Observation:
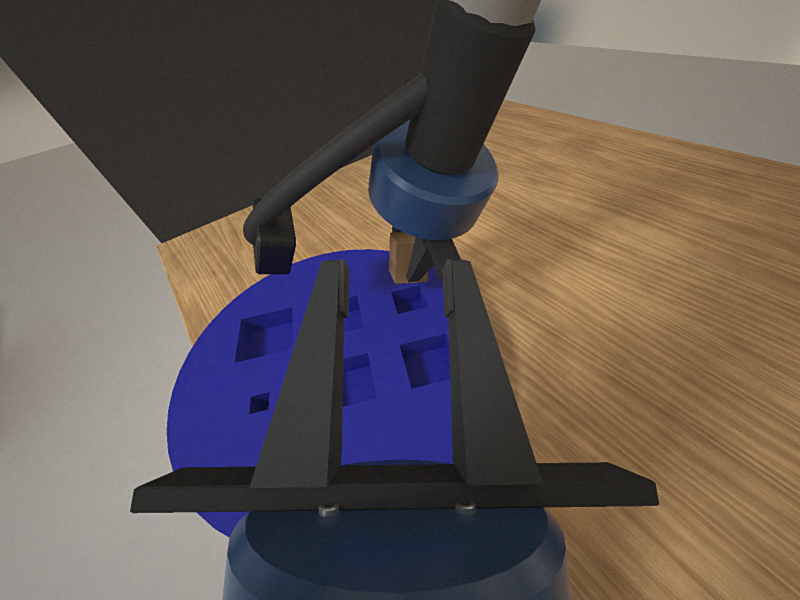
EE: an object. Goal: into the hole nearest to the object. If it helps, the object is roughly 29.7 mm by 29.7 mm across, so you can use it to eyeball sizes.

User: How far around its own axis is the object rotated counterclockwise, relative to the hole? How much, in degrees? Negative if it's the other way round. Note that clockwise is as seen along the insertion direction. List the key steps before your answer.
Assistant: Across its lower end, its midline runs from [392, 277] to [421, 276]
Matched to the hole, that would run from [392, 277] to [421, 276]
So it's rolled about 0°
So: 0
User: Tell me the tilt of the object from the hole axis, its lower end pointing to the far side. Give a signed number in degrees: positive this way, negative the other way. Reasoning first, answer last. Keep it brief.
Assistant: If it were straight, the object would be seen about 46° from end-on
It's seen about 66° from end-on
Its back end leans 66 - 46 = 20° to the far side, so its lower end points to the near side
So: -20
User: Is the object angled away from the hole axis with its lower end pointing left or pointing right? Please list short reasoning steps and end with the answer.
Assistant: Lower end at [407, 276]
30 mm back along its center line: [409, 246]
If it were straight, that would be at [404, 252]
The difference has a component of 5.0 px right
At about 1.13 px/mm, that's 5.0 / 1.13 = 4.4 mm
Its back end leans asin(4.4 / 30) = 8° that way, so its lower end points left
So: left
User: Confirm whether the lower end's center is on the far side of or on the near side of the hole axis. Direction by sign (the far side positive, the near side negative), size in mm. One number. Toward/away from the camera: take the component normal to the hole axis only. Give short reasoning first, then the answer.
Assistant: Lower end at [407, 276], hole at [409, 299]
Gap along the axis ≈ 29.7 mm
Pushed straight in, it lands at [409, 297]
Its miss has a component of 1.4 px to the far side
Scale that way ≈ 0.73 px/mm
Offset = 1.4 / 0.73 = 1.9 mm
So: +1.9
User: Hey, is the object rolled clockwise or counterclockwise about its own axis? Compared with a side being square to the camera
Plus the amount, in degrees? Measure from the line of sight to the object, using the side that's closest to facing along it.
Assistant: 15° counterclockwise
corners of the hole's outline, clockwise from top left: [390, 292], [419, 285], [428, 306], [397, 314]
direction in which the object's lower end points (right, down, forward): [-0.04, 0.87, 0.50]
